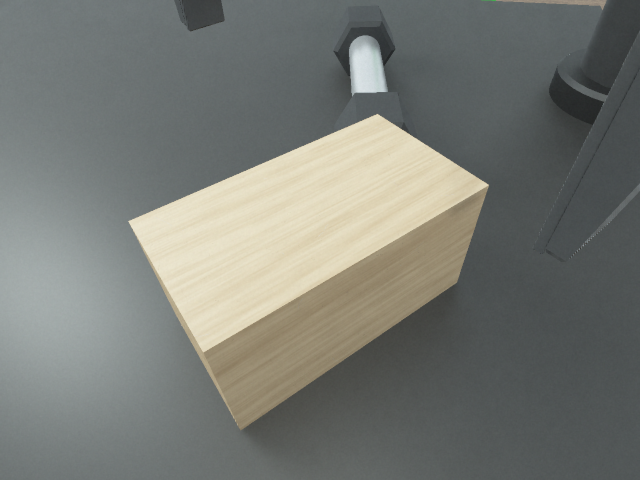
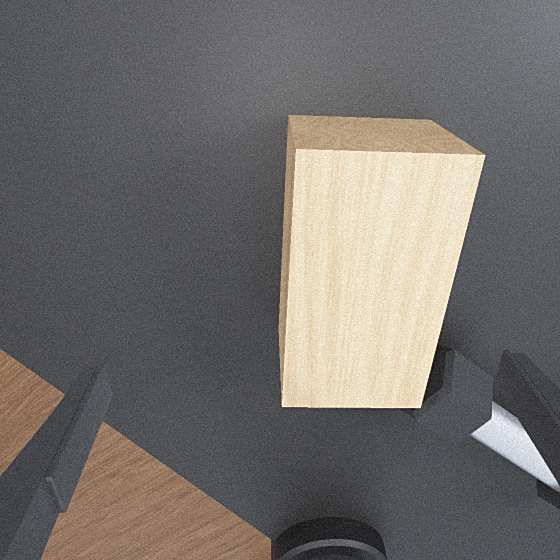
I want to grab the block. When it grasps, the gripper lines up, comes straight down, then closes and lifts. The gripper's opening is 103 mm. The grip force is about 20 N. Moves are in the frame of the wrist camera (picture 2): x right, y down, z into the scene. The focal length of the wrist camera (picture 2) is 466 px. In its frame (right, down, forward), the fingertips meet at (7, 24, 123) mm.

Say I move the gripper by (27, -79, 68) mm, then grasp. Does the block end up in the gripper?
Yes

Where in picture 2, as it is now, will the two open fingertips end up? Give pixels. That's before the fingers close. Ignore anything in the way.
(236, 150) and (487, 143)
